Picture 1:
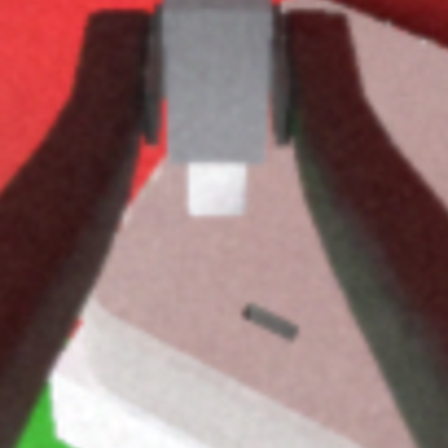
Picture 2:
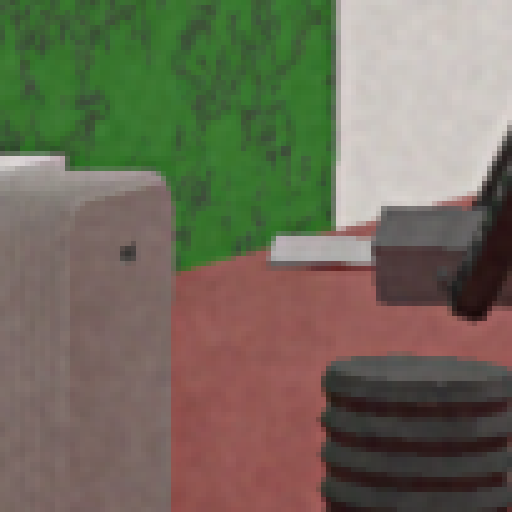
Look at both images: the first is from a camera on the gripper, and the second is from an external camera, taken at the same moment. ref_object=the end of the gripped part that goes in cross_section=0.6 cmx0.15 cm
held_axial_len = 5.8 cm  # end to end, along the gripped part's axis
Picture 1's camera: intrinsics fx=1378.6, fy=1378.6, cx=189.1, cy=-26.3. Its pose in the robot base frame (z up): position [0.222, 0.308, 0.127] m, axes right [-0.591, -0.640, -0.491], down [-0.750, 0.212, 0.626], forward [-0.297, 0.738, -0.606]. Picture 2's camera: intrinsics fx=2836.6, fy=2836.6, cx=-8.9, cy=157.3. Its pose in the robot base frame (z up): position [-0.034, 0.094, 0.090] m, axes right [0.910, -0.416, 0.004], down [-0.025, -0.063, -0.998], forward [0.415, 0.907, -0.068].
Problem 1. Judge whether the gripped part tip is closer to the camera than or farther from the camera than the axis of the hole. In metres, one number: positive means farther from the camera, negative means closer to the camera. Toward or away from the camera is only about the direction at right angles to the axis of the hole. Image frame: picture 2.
0.0075

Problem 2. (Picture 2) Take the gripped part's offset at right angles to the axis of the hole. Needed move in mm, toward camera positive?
7.5 mm

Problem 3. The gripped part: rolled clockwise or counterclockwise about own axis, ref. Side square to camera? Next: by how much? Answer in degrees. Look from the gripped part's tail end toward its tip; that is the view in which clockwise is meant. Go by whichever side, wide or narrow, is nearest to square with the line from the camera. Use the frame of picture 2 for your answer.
Hard to tell from this view: somewhere between 2 deg clockwise and 50 deg counterclockwise. I'd look again from closer, or from another side.

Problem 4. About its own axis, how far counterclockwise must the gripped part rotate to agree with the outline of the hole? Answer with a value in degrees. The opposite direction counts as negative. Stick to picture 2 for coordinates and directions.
-29
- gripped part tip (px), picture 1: [217, 208]
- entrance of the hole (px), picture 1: [270, 321]
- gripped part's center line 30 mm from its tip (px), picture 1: [217, 21]
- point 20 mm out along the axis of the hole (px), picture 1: [282, 225]
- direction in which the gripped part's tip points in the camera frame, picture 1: [0.01, 0.70, 0.72]
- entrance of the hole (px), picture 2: [128, 254]
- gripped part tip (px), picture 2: [273, 251]
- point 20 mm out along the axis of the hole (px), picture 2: [275, 260]
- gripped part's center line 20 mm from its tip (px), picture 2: [422, 256]
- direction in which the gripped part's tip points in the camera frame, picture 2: [-0.95, -0.02, 0.30]
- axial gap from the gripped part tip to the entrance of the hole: 0.0178 m
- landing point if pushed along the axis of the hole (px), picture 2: [144, 246]
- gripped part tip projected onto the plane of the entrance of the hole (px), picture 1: [211, 294]

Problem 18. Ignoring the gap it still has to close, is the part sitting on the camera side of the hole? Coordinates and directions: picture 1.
No
